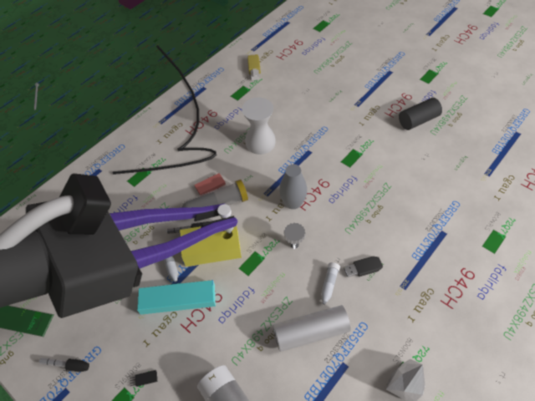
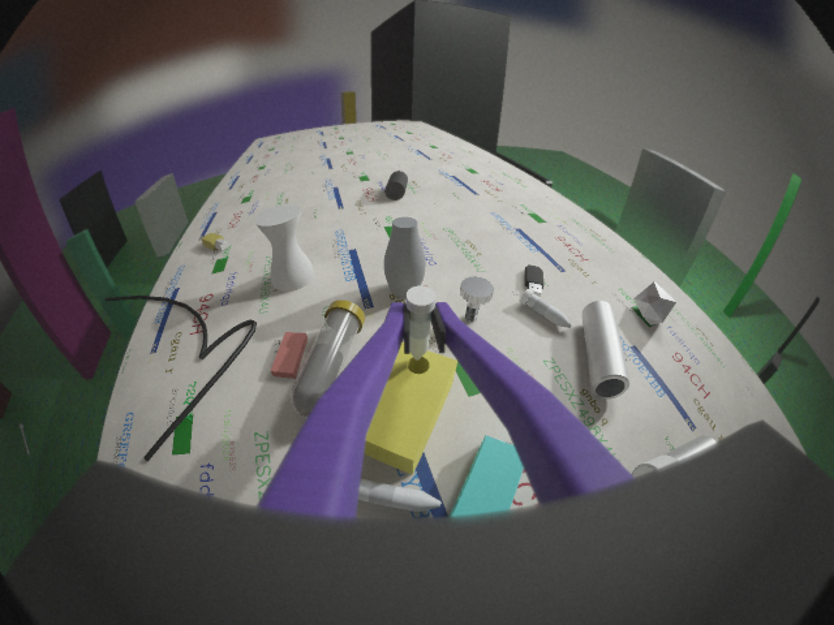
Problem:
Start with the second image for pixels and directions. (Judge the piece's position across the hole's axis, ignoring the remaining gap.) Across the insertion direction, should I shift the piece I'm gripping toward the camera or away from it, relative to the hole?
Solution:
I should shift it toward the camera.
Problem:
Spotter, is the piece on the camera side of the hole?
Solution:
No
